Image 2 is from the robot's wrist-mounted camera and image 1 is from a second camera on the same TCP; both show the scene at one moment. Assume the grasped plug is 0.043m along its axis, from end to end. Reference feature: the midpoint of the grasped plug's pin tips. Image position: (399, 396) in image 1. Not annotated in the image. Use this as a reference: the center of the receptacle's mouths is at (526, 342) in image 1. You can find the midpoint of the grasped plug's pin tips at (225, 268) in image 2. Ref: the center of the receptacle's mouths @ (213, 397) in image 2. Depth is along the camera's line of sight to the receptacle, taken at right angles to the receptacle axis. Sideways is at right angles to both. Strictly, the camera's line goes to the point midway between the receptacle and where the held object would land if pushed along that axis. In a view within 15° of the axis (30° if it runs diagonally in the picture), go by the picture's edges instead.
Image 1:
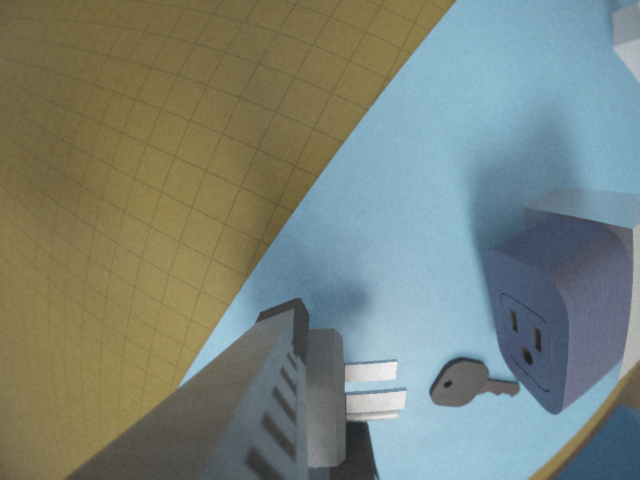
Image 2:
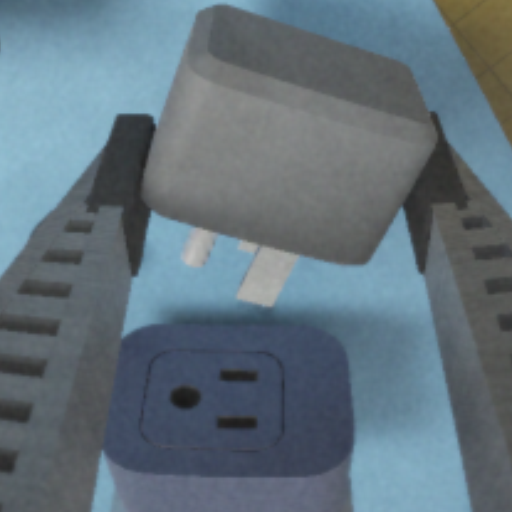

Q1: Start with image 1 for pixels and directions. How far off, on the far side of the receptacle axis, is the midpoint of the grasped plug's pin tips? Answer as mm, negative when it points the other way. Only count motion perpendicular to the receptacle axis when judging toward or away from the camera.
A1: -3.5
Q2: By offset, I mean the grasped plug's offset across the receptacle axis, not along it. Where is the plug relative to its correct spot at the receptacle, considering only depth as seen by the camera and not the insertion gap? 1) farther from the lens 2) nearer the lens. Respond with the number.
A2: 2
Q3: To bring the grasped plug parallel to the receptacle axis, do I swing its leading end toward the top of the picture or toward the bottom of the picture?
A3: Up
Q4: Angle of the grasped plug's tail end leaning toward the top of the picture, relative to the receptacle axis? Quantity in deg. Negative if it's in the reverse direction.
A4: 16
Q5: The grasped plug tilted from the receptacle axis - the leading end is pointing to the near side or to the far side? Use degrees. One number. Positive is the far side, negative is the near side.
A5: 14
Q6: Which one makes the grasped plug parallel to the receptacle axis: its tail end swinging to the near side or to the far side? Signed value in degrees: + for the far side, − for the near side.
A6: 14
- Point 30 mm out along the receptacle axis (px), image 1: (440, 389)
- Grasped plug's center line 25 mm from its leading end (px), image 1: (309, 400)
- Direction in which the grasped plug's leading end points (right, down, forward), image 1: [1.00, -0.04, -0.05]
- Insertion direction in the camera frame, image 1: [0.91, -0.40, -0.08]
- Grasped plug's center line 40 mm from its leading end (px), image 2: (310, 80)
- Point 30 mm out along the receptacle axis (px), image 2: (202, 309)
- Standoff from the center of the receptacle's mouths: 41.4 mm
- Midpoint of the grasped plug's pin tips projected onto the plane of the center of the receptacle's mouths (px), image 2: (236, 399)
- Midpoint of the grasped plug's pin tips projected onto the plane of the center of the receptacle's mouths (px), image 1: (525, 331)
